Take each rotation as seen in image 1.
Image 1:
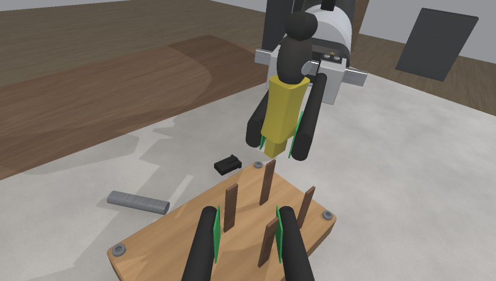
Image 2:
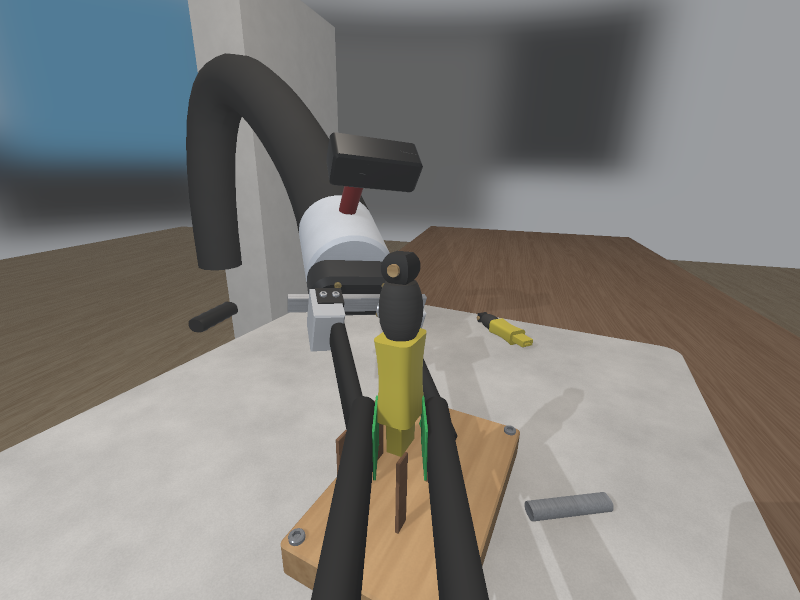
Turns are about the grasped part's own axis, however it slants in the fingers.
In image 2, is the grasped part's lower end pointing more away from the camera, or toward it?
away
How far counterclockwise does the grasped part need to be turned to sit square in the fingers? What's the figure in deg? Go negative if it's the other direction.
26
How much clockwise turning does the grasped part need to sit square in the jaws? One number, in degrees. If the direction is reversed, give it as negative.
-26
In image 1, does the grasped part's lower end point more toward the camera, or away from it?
away
